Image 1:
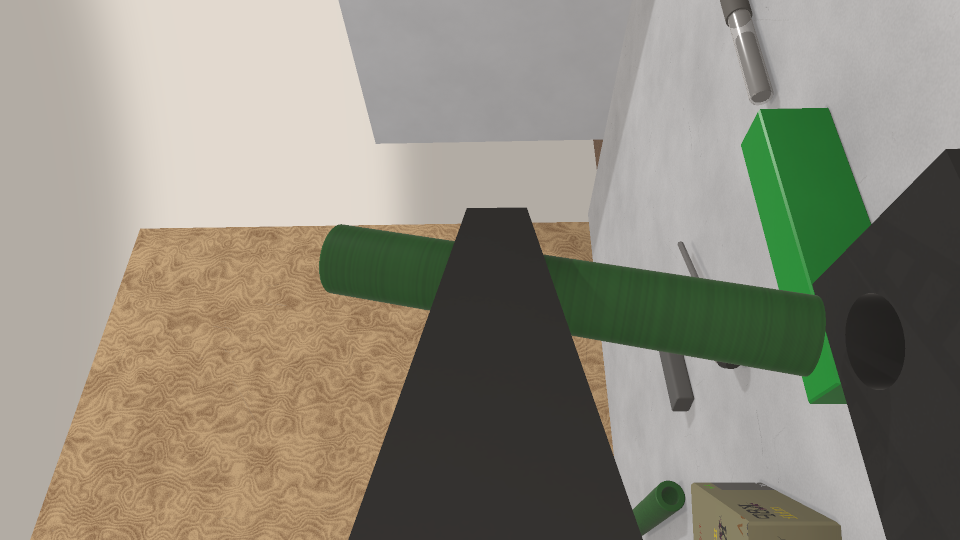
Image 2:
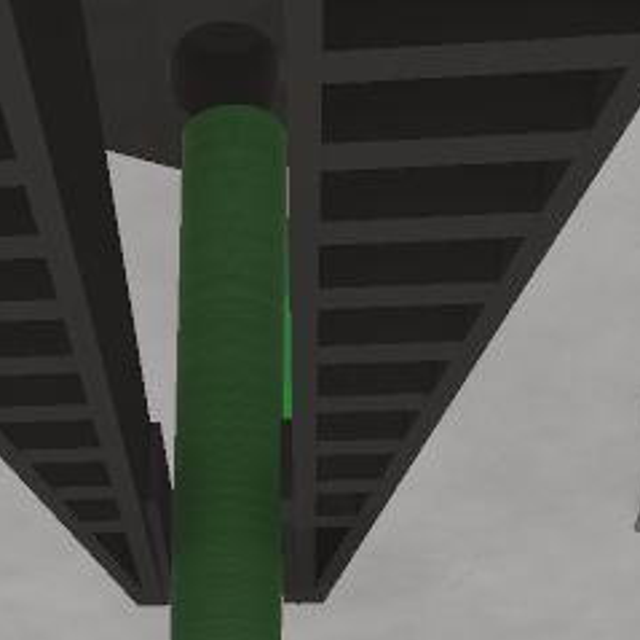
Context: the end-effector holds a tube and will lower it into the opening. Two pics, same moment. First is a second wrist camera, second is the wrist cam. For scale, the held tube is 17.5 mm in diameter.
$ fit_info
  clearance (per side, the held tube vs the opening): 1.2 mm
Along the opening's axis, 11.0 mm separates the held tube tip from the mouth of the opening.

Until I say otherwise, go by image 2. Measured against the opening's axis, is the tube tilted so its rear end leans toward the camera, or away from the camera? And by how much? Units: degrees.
14° away
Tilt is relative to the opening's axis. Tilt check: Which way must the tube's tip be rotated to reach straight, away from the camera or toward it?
The tip must be rotated 14° away from the camera.
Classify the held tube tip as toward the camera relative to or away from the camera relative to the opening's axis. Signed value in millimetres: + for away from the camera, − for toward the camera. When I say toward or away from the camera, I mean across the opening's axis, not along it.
3.2
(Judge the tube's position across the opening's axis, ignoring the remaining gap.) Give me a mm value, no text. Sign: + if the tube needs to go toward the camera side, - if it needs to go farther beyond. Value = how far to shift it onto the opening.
3.2
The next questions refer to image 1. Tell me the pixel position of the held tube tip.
(809, 335)
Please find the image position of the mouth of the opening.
(872, 341)
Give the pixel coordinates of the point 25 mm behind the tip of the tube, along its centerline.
(688, 316)
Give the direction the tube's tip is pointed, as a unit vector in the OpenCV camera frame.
[0.97, 0.15, -0.21]
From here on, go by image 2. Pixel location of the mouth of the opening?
(224, 75)
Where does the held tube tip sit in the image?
(234, 139)
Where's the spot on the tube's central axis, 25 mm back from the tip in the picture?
(232, 278)
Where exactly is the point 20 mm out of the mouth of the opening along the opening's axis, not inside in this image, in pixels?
(222, 163)
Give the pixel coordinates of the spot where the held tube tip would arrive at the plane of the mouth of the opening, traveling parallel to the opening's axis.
(235, 91)
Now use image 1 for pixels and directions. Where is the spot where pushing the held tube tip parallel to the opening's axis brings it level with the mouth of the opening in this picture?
(862, 335)
